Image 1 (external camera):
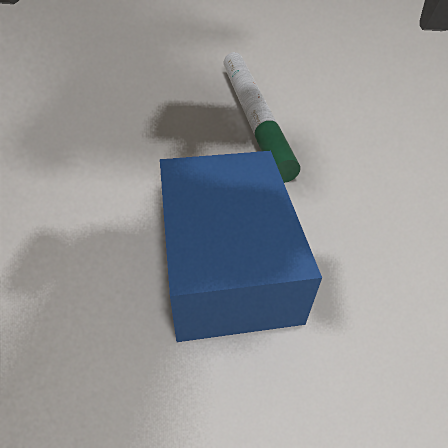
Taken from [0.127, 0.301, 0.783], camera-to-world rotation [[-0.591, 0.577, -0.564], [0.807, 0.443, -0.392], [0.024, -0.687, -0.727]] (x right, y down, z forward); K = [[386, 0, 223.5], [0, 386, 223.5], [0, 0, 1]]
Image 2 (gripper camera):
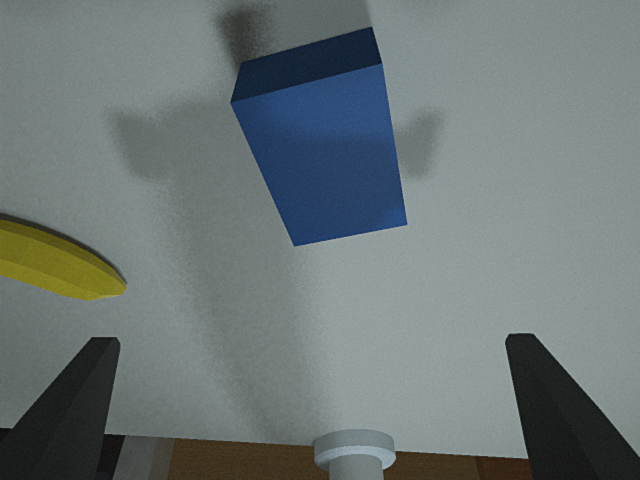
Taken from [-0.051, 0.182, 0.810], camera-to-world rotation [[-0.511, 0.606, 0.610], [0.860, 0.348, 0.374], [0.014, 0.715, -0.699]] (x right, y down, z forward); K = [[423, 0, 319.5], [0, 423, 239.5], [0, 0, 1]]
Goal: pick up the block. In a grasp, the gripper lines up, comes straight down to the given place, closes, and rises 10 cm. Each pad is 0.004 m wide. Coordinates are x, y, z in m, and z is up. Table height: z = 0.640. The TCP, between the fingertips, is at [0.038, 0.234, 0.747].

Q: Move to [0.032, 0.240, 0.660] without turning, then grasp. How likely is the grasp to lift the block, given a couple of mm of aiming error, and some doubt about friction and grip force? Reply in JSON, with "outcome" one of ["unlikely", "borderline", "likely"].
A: {"outcome": "likely"}

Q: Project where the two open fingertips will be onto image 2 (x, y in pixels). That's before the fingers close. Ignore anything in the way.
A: [202, 152] and [460, 151]

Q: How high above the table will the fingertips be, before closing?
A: 0.020 m

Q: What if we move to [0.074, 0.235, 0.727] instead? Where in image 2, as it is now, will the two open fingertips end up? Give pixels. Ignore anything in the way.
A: [118, 335] and [415, 333]

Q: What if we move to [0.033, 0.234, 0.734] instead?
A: [137, 290] and [506, 287]

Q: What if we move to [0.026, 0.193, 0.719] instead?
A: [3, 185] and [404, 184]

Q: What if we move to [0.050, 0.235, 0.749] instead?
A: [110, 365] and [480, 361]
